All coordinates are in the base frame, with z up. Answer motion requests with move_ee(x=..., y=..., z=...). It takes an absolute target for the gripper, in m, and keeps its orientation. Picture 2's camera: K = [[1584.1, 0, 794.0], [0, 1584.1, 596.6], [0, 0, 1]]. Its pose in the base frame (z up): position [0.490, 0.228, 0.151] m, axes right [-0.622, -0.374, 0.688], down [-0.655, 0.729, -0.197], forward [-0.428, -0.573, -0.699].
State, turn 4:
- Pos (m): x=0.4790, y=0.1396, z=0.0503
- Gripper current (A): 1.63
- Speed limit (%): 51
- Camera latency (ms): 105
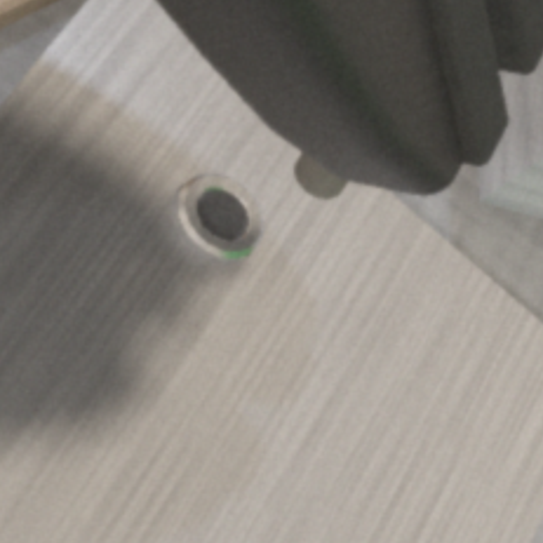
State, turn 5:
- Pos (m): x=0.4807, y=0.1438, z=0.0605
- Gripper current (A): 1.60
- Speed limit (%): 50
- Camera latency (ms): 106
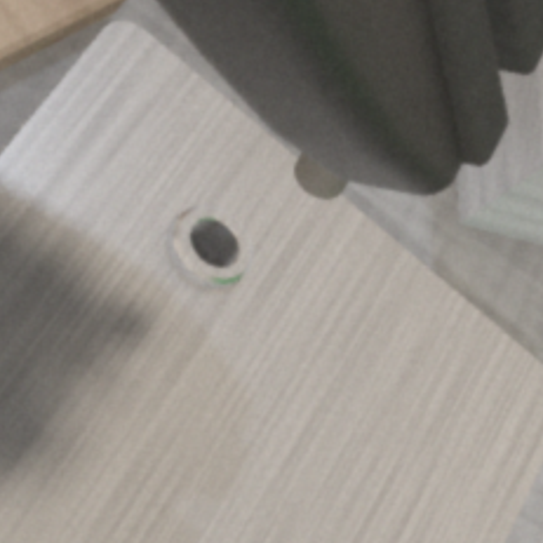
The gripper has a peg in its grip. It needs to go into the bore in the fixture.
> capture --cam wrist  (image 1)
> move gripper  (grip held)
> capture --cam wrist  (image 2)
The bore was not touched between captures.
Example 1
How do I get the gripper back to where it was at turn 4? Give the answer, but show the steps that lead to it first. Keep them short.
Now at x=0.4807, y=0.1438, z=0.0605
Move by x=-0.0017, y=-0.0042, z=-0.0102
x: 0.4807 - 0.0017 = 0.4790
y: 0.1438 - 0.0042 = 0.1396
z: 0.0605 - 0.0102 = 0.0503
=> move_ee(x=0.4790, y=0.1396, z=0.0503)
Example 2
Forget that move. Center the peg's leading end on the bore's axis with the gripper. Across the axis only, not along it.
move_ee(x=0.4818, y=0.1440, z=0.0605)
